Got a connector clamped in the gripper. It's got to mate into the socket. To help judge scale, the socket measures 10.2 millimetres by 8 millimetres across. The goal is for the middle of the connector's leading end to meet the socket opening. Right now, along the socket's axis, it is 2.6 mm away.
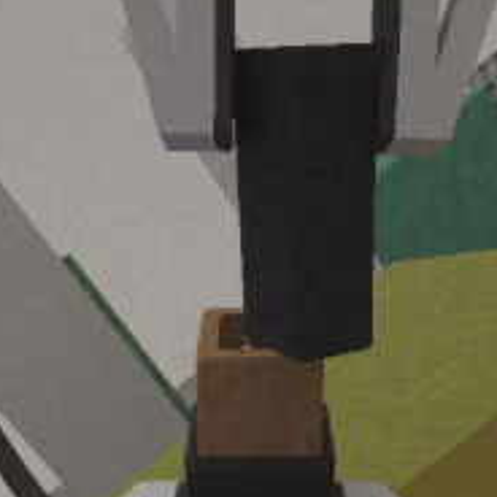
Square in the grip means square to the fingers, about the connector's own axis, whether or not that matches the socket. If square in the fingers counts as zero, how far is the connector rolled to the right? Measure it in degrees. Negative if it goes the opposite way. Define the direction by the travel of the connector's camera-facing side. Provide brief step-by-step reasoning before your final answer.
Across its tip, its midline runs from (269, 351) to (343, 336)
Square in the fingers, that would run from (263, 345) to (350, 341)
So it's rolled about 30° to the right
Final answer: 30

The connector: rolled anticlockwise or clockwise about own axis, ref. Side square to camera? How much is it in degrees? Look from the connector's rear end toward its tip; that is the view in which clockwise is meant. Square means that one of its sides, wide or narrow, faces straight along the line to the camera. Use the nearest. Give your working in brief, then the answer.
Across its tip, its midline runs from (269, 351) to (343, 336)
Square to the camera, that would run from (263, 344) to (350, 342)
So it's rolled about 32° anticlockwise
Final answer: 32° anticlockwise

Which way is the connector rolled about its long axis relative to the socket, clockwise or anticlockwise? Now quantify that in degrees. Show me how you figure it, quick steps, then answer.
Across its tip, its midline runs from (269, 351) to (343, 336)
Matched to the socket, that would run from (263, 345) to (350, 341)
So it's rolled about 30° anticlockwise
Final answer: 30° anticlockwise

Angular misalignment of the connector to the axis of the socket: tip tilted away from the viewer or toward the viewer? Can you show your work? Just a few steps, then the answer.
If it were straight, the connector would be seen about 69° from end-on
It's seen about 74° from end-on
Its rear end leans 74 - 69 = 5° away from the viewer, so its tip points toward the viewer
Final answer: Toward

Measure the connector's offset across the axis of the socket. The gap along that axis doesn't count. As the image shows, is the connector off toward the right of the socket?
Yes

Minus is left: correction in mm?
-4.3 mm

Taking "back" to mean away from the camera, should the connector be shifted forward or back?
back

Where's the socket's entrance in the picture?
(259, 330)

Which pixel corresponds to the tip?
(307, 343)

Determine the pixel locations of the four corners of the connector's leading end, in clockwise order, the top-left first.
(242, 338), (313, 324), (375, 348), (300, 365)

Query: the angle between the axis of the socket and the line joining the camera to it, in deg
70

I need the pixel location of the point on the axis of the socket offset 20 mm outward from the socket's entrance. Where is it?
(259, 105)

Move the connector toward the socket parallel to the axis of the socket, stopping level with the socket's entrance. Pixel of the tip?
(306, 371)

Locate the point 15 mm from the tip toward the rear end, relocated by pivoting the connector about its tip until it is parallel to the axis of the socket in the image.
(312, 159)
